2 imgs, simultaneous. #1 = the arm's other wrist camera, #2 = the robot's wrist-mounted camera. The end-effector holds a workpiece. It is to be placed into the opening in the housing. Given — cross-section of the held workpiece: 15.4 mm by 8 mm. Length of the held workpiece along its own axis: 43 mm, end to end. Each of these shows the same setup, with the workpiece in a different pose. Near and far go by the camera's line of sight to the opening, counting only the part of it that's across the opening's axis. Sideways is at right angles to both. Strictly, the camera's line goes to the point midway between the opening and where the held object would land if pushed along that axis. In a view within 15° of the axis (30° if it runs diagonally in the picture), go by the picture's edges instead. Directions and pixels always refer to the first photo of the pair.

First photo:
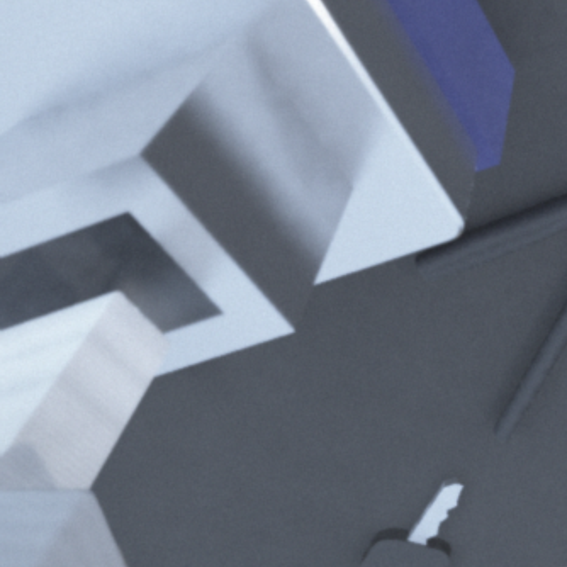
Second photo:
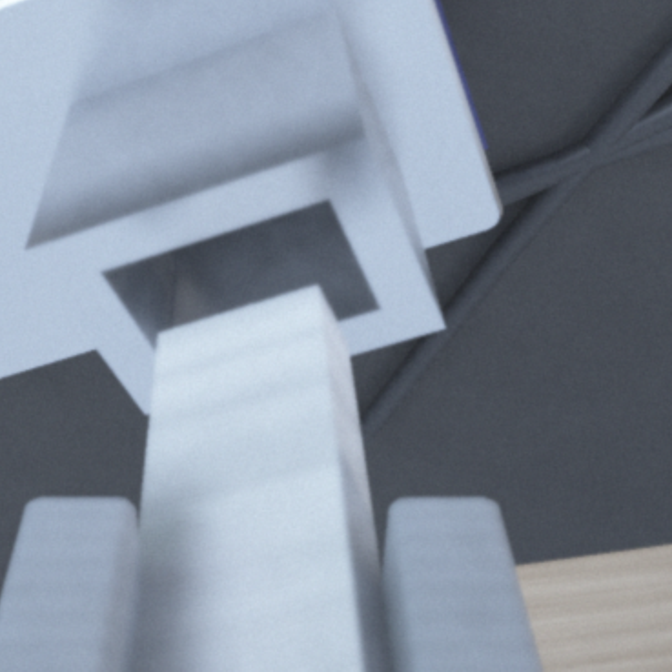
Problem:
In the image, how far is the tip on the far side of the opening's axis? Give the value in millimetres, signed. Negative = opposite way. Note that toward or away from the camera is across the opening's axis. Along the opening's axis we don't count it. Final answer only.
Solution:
1.0
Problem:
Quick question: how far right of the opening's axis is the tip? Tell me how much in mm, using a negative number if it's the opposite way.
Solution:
2.0
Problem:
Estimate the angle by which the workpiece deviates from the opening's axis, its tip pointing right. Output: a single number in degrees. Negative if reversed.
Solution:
0
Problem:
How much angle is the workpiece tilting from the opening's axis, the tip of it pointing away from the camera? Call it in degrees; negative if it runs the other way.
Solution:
0
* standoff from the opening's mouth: 2.8 mm

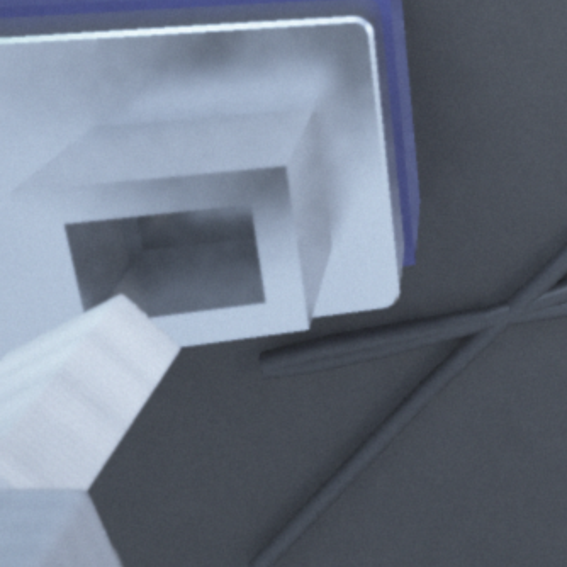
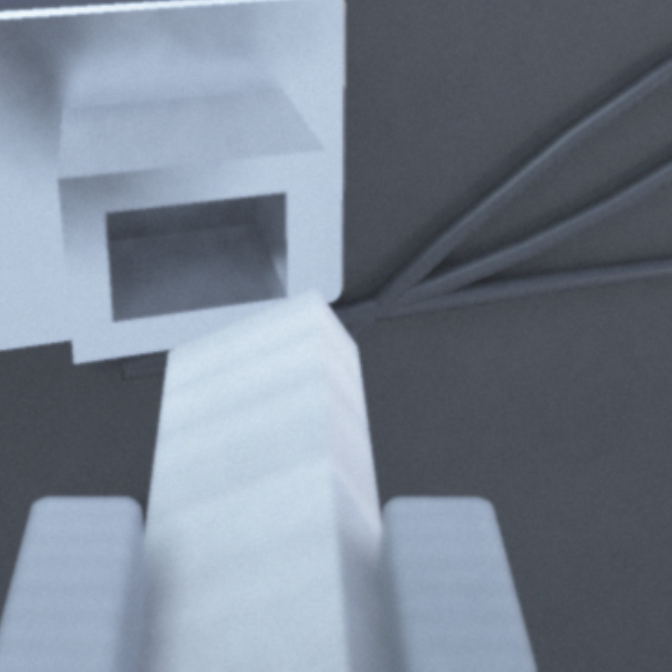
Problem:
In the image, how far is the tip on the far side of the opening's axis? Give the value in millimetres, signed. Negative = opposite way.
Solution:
-6.4
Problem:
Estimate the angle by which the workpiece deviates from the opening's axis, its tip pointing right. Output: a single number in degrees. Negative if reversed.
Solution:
4
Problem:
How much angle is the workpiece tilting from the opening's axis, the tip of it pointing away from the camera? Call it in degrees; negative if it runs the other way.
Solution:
-15
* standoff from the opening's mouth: 25.7 mm

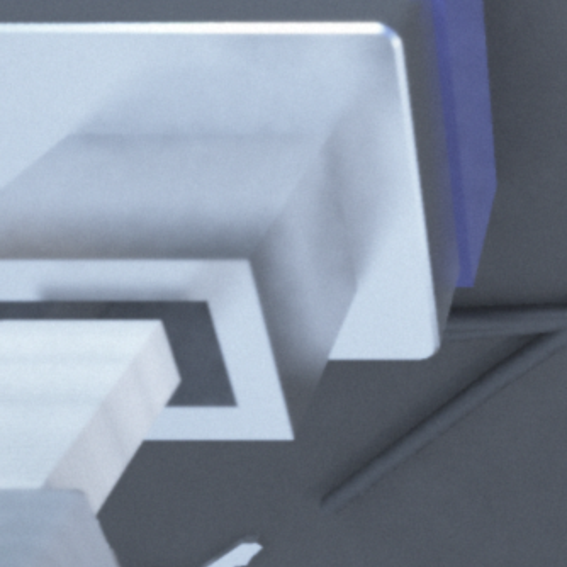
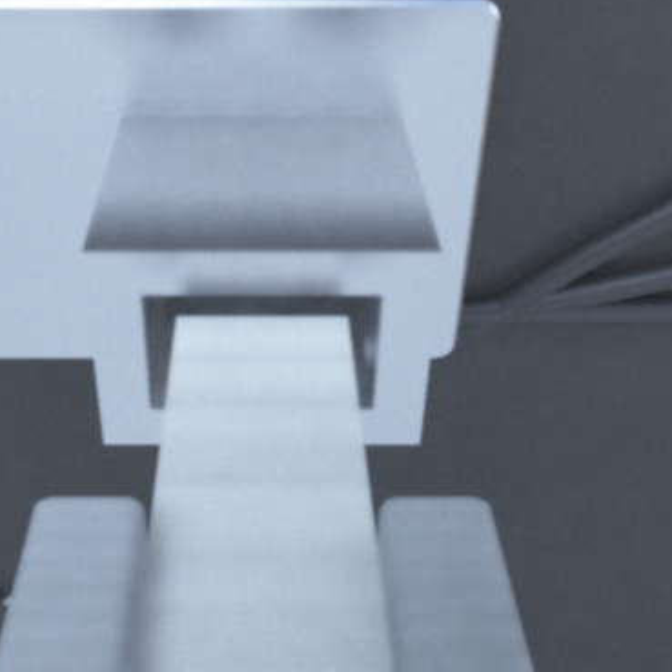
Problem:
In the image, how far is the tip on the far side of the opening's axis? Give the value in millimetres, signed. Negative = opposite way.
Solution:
-2.4
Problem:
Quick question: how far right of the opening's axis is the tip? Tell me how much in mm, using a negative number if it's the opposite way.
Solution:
-2.0
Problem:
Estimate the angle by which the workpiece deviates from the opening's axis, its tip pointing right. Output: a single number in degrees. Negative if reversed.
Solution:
0
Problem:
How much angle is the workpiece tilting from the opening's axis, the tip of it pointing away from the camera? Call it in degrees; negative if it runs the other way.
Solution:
0
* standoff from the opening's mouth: 1.5 mm

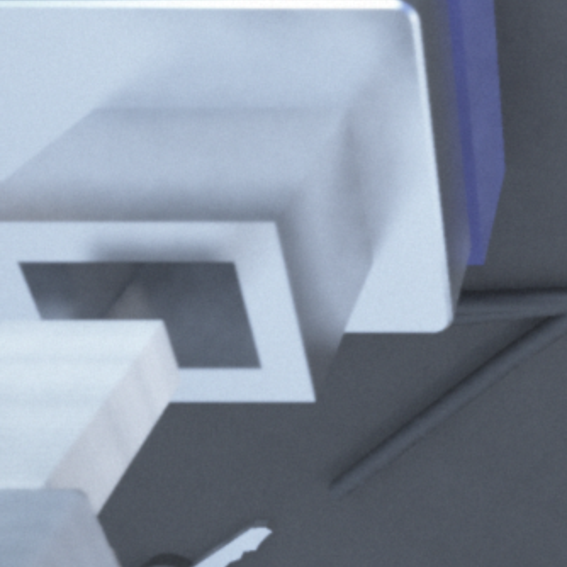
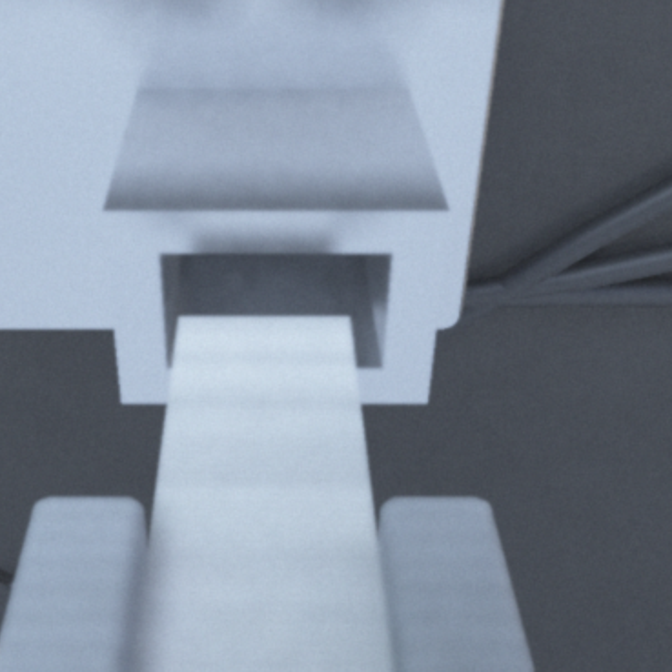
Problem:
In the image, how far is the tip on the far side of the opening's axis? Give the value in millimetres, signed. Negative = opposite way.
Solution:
-0.4
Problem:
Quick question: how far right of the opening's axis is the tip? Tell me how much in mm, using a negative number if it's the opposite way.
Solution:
-1.8
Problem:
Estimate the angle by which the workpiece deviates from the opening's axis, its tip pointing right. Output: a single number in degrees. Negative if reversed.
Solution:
0
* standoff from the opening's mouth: 5.2 mm

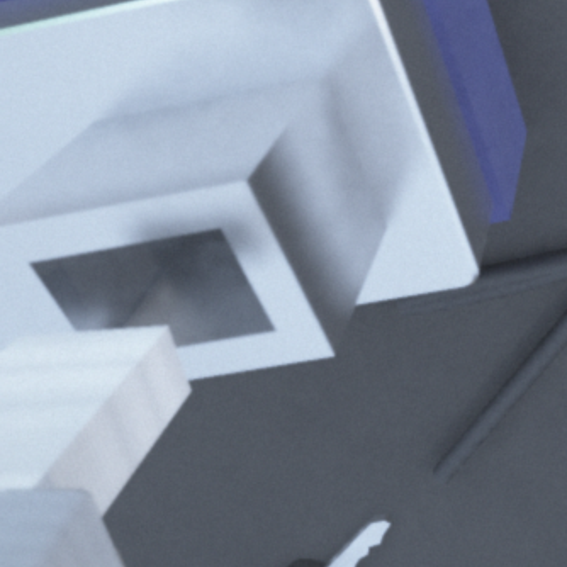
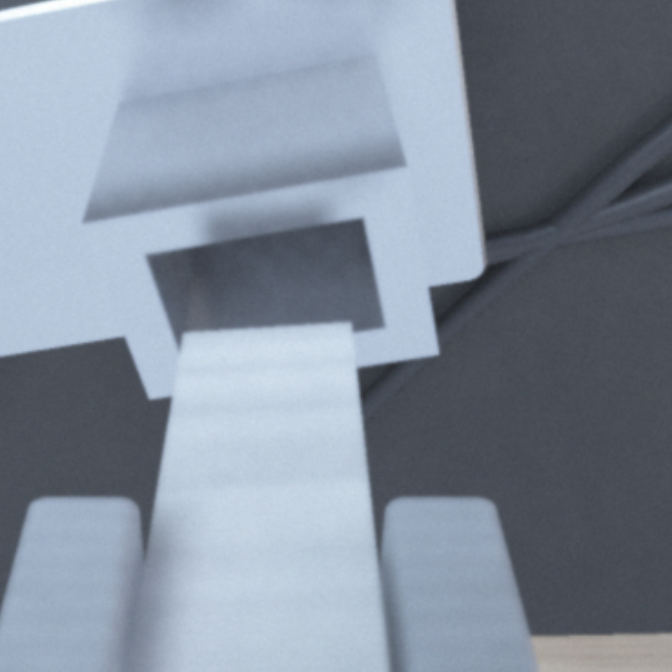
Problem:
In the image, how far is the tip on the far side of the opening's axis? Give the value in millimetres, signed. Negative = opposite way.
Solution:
-0.3
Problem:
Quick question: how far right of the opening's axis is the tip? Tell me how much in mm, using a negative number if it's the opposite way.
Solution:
0.0
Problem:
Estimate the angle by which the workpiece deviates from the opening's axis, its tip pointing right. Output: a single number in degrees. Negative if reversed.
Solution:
5
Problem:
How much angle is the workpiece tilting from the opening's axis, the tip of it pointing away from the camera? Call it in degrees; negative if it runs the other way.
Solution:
3
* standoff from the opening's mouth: 8.4 mm
